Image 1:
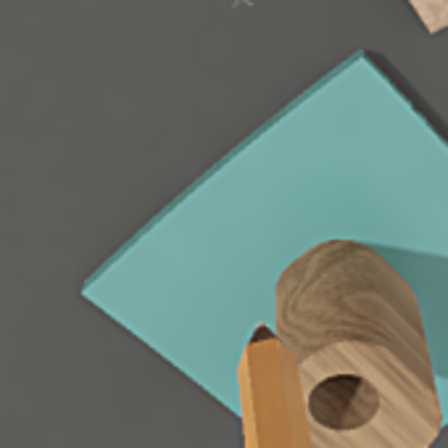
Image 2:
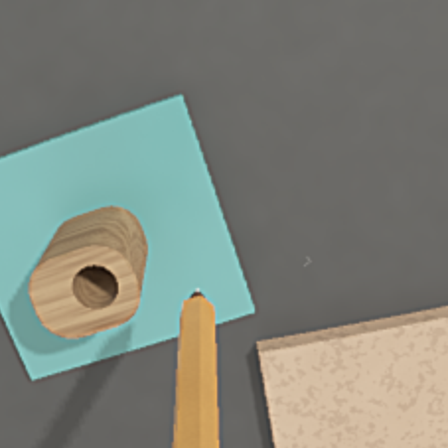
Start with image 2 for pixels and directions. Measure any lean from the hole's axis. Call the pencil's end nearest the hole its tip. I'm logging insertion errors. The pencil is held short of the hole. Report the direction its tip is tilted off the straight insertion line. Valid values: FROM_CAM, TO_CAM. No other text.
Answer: TO_CAM
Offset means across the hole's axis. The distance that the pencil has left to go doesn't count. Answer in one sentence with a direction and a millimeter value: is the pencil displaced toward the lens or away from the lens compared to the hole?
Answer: It is displaced 8.5 mm toward the lens.
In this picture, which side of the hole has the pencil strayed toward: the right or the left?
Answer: It has strayed toward the right.
